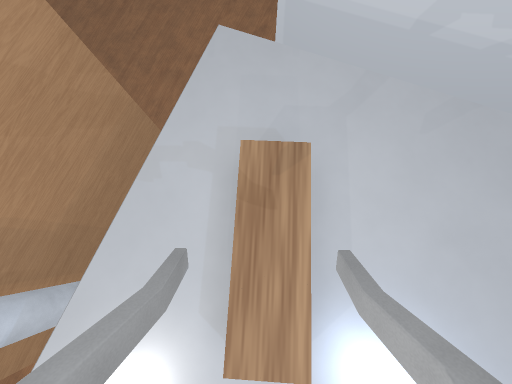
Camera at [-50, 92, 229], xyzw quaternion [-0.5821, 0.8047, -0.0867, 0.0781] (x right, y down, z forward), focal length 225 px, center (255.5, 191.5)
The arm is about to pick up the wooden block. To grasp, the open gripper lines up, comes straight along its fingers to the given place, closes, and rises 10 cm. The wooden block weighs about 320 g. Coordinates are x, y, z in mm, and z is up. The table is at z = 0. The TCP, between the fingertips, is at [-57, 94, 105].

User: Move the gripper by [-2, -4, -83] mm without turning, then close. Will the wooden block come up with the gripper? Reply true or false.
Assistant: true

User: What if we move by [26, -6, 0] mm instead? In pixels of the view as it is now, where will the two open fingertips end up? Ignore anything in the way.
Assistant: [186, 209] and [328, 210]

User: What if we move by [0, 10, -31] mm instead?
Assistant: [188, 260] and [306, 261]

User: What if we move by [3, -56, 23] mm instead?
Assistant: [290, 214] and [468, 215]

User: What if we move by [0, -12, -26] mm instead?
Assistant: [218, 250] and [341, 251]

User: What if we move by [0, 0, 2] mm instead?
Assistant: [186, 258] and [337, 260]

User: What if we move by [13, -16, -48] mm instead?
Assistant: [224, 231] and [329, 232]
